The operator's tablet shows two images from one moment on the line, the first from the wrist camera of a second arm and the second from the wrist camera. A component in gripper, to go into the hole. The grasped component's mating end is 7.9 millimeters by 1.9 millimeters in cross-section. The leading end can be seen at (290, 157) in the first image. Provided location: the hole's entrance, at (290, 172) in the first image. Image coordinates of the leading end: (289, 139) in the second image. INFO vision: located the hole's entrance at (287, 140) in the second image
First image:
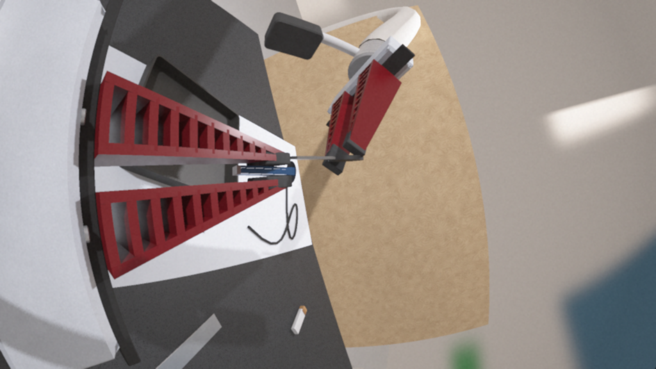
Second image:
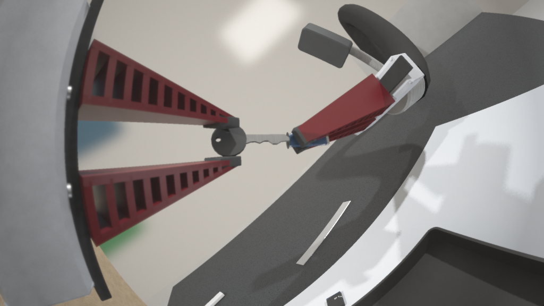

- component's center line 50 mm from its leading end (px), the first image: (350, 158)
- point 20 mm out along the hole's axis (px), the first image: (317, 173)
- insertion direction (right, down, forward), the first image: [-0.83, -0.02, -0.56]
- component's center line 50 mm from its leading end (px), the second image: (222, 140)
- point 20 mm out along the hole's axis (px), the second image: (263, 141)
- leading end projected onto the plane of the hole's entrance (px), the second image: (290, 139)
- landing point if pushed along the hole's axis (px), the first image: (288, 157)
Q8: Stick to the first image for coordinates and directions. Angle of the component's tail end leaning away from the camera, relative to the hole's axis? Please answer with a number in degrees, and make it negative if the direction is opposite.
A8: -1
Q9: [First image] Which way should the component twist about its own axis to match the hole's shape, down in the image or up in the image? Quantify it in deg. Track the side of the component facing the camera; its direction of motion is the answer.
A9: Can't tell exactly from this view: somewhere between 21° up and 8° down. A closer look or another angle would help.
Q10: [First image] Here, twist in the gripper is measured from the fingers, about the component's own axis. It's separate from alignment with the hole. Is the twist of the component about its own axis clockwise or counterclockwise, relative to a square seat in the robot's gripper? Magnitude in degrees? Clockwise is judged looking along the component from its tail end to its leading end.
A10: Hard to tell from this view: probably between 5° counterclockwise and 33° counterclockwise. I'd look again from closer, or from another side.
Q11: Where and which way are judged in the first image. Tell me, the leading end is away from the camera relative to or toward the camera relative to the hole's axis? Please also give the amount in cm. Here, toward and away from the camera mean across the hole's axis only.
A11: away, 0.4 cm
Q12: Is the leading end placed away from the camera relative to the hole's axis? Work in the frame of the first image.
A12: yes
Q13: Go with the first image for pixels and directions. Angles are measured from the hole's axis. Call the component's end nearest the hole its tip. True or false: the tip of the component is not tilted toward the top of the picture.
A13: True
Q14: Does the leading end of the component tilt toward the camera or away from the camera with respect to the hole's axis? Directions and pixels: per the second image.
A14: away
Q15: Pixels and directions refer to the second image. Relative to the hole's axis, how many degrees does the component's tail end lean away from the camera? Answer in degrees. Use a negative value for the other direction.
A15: -2
